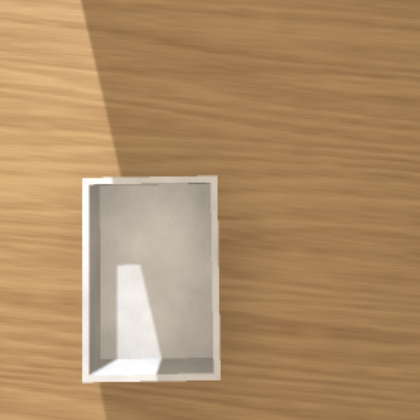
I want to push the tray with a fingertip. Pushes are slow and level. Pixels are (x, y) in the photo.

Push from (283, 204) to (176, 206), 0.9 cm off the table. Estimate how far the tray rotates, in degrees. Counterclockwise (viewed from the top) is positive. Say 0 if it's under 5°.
22

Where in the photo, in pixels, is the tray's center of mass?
(154, 272)

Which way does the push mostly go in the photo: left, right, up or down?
left
